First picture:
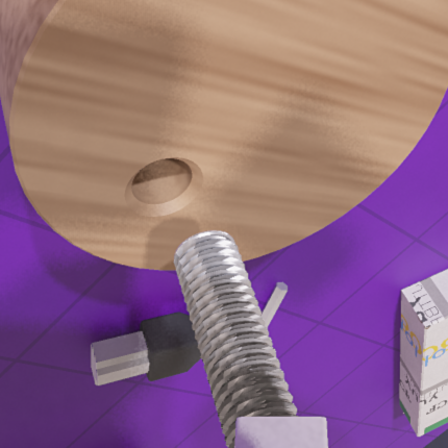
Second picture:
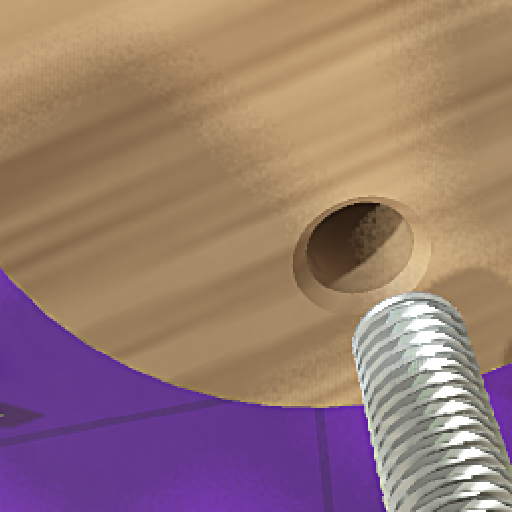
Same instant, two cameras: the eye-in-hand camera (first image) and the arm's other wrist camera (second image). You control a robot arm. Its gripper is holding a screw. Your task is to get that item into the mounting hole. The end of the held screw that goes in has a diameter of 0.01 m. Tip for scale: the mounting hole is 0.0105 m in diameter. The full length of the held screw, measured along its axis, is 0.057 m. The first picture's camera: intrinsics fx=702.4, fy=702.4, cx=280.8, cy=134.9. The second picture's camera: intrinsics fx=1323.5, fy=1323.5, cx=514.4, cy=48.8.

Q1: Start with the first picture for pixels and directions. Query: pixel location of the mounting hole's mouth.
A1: (164, 187)

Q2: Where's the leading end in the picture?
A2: (204, 250)

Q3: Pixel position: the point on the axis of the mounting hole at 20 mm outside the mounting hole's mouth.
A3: (202, 280)

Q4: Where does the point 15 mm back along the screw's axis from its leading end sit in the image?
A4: (231, 333)

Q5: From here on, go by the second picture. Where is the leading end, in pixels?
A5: (408, 334)

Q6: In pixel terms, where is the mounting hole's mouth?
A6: (363, 257)

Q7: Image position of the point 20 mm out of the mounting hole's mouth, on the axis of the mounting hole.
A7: (406, 388)

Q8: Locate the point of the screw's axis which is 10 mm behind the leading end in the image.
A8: (429, 415)

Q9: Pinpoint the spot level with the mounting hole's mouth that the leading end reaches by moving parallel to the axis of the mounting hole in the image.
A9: (375, 241)

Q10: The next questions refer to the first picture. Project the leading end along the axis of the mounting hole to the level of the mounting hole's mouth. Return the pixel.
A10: (176, 184)

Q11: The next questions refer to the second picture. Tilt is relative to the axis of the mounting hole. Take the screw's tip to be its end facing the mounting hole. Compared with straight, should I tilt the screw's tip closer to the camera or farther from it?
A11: Farther from the camera.

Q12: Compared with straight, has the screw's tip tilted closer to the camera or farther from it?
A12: Closer to the camera.

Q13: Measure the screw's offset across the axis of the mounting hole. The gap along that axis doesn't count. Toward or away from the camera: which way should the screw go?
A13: Away from the camera

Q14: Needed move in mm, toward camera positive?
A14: -1.2 mm

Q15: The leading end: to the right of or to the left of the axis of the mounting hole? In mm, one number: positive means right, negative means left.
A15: +1.6

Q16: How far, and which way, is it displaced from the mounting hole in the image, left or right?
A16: 1.6 mm right
